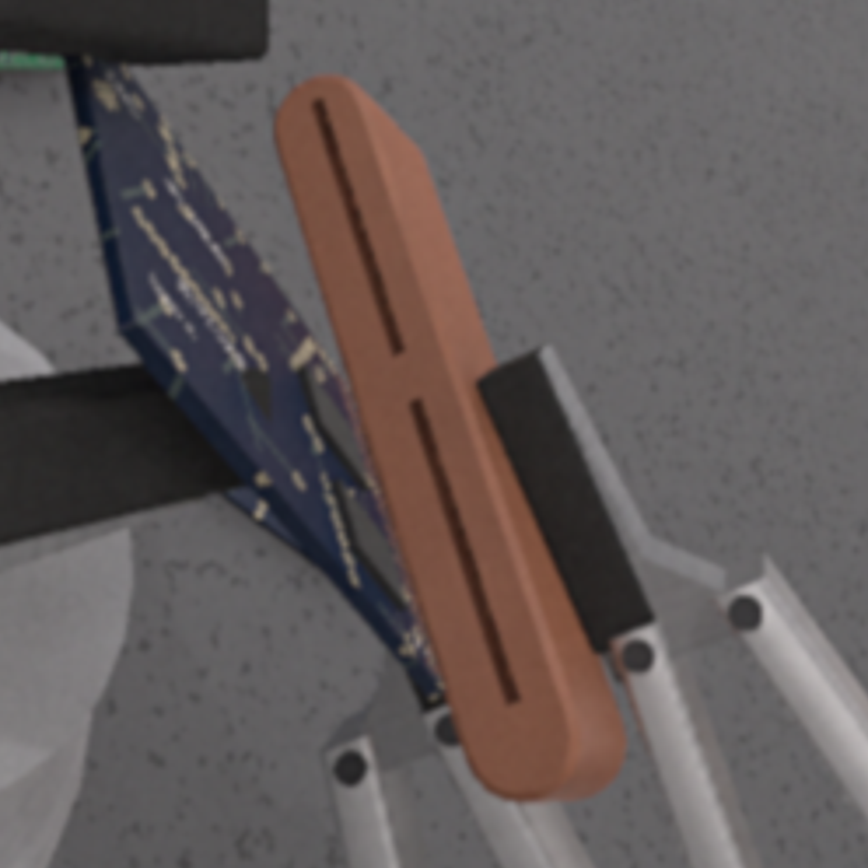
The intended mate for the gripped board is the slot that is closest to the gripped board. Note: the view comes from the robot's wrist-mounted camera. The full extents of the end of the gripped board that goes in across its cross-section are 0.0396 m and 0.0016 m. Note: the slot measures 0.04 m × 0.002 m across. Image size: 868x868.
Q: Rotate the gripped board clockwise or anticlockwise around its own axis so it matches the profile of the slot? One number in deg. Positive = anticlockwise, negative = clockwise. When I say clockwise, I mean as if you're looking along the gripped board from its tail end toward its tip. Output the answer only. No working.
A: -5
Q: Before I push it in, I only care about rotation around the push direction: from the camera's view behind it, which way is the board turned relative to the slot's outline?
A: Counterclockwise
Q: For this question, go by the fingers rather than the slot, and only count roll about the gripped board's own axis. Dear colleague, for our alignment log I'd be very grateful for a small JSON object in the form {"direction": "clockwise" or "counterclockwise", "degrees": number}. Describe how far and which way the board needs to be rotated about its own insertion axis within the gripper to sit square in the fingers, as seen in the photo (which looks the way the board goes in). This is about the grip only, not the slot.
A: {"direction": "clockwise", "degrees": 32}
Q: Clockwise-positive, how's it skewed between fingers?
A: -32°
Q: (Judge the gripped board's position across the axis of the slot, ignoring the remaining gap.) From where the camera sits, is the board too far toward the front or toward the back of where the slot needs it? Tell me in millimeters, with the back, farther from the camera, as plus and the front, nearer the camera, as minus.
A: -3.9 mm
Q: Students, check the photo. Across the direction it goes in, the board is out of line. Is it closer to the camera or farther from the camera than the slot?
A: Closer
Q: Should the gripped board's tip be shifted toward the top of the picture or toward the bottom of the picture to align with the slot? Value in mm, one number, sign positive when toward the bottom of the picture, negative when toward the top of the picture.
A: -1.5
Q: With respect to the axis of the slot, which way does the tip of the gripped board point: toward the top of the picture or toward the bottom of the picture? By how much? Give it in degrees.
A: 17 degrees down
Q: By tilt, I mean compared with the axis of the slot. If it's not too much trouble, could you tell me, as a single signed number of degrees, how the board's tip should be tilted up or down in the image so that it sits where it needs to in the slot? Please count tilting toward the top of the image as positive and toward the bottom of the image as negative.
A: +17°
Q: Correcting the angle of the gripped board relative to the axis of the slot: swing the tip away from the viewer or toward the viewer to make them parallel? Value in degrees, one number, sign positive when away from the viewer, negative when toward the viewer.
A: 8
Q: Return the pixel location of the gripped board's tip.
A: x=385, y=529
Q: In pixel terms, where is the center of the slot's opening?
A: x=462, y=545
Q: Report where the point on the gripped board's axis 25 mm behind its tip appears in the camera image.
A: x=293, y=407
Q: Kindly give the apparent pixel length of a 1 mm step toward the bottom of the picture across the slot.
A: 8.2
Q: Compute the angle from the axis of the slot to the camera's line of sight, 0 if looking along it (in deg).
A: 20
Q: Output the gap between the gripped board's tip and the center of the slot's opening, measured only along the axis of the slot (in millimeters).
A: 34.9
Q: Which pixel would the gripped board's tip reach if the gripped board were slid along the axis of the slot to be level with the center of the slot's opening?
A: x=485, y=568
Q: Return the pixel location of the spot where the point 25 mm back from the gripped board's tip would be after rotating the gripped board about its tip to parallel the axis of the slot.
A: x=287, y=491
